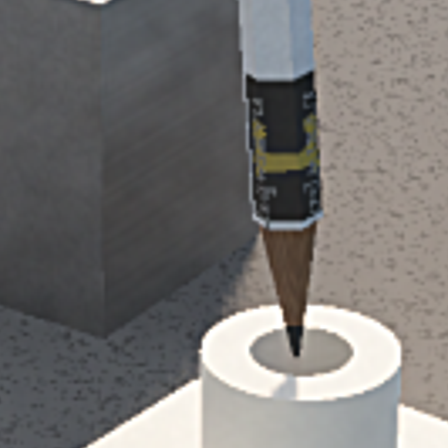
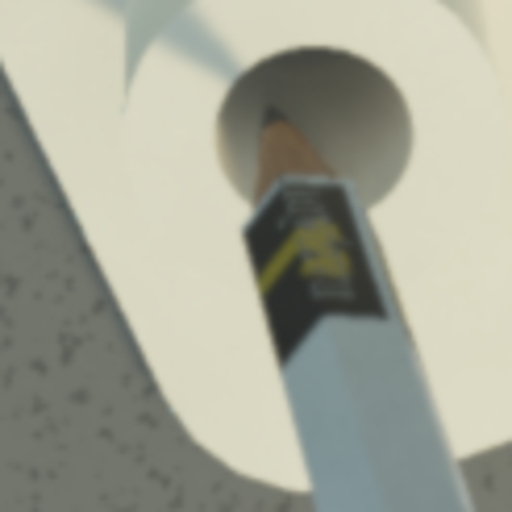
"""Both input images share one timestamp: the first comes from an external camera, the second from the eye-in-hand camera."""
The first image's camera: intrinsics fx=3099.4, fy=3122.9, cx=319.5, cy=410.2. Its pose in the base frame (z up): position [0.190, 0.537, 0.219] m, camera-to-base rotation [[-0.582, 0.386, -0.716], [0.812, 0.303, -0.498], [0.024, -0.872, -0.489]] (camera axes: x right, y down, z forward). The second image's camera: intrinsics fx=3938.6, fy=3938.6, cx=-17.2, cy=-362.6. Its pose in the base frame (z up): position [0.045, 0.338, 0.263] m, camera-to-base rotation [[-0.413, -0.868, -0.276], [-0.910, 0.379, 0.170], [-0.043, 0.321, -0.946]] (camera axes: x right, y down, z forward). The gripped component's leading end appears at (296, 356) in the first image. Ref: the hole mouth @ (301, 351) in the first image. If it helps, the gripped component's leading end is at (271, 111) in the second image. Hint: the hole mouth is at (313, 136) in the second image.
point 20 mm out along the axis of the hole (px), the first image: (305, 179)
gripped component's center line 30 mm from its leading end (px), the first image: (279, 84)
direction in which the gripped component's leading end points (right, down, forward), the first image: [0.05, 0.90, 0.43]
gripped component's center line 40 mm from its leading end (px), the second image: (381, 464)
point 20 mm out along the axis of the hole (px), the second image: (328, 309)
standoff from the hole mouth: 1.1 mm
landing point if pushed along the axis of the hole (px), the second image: (271, 102)
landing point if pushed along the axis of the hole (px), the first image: (296, 365)
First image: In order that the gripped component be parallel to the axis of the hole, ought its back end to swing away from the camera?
no
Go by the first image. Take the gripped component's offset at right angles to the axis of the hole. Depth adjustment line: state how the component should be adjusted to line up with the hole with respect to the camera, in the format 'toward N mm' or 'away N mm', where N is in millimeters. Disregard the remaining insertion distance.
away 3.1 mm
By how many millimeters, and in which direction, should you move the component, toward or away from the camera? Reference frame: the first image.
3.1 mm away from the camera
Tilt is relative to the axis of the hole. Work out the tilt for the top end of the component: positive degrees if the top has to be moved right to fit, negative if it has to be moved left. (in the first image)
+4°
